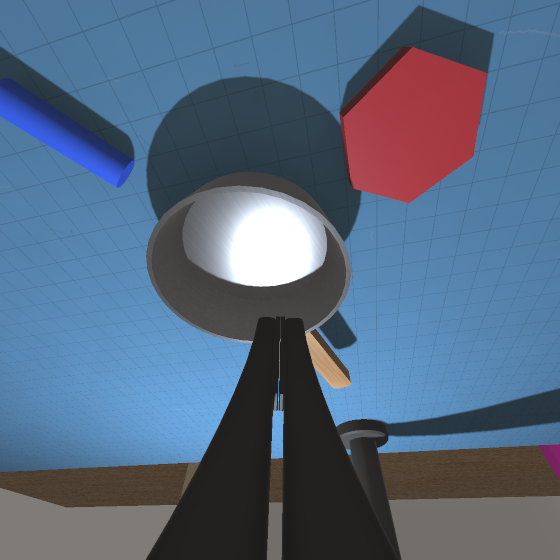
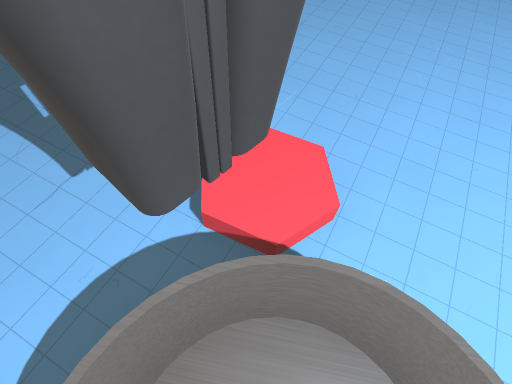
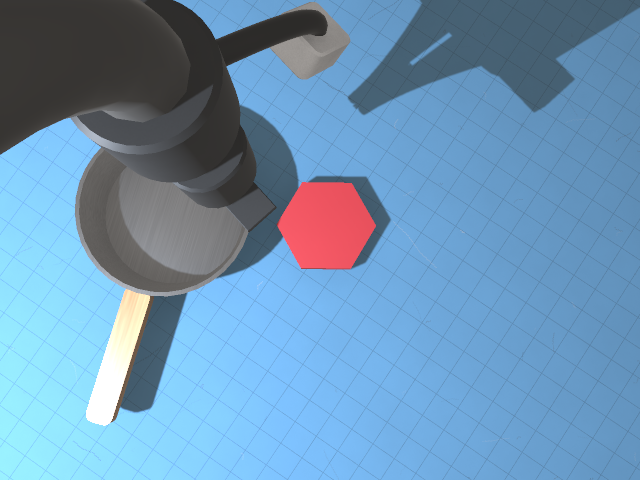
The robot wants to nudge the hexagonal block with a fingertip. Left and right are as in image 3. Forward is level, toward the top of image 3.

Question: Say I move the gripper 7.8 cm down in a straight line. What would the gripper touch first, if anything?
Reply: Nothing
